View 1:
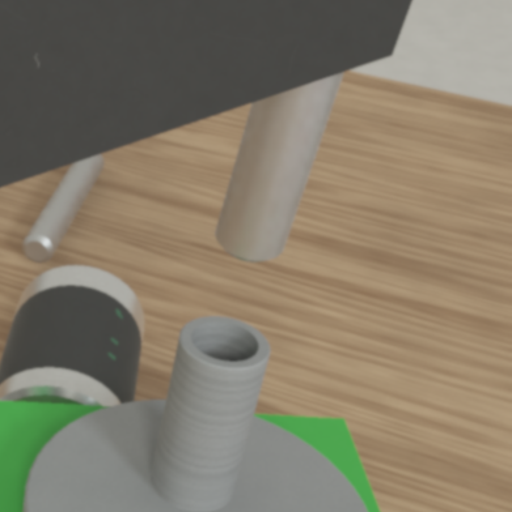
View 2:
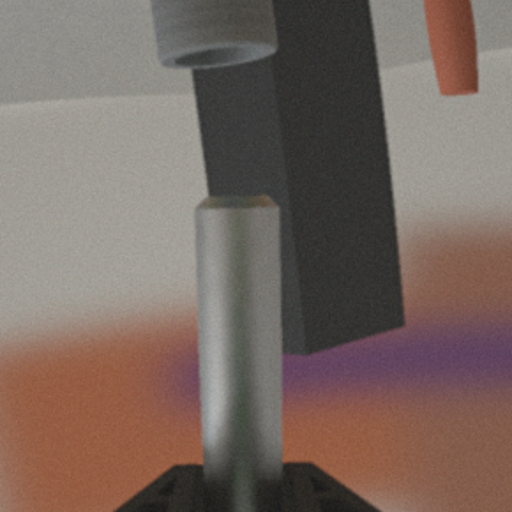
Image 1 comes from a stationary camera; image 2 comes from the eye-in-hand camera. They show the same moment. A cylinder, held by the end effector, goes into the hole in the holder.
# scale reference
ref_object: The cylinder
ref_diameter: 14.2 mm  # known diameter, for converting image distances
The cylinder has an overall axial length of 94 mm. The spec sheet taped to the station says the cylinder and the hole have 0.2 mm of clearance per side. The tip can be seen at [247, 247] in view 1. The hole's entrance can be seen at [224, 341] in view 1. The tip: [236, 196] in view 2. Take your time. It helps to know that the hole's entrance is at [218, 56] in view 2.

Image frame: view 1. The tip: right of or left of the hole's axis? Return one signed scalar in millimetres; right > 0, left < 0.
0.0
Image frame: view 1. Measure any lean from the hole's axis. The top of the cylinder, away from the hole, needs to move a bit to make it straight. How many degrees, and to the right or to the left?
3.5° to the left
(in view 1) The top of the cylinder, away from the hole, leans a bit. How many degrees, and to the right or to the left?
3.5° to the right
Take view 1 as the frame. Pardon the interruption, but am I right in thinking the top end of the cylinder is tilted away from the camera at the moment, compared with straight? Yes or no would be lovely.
No
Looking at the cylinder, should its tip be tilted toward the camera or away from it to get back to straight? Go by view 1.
toward
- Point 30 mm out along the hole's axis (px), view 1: [252, 221]
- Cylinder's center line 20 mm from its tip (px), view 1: [272, 164]
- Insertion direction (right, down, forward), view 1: [-0.06, 0.80, 0.59]
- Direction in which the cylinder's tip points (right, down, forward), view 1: [-0.10, 0.74, 0.66]
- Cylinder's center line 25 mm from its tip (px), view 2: [239, 342]
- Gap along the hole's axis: 24.1 mm
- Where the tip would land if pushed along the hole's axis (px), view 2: [217, 56]
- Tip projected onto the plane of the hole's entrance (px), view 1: [224, 341]
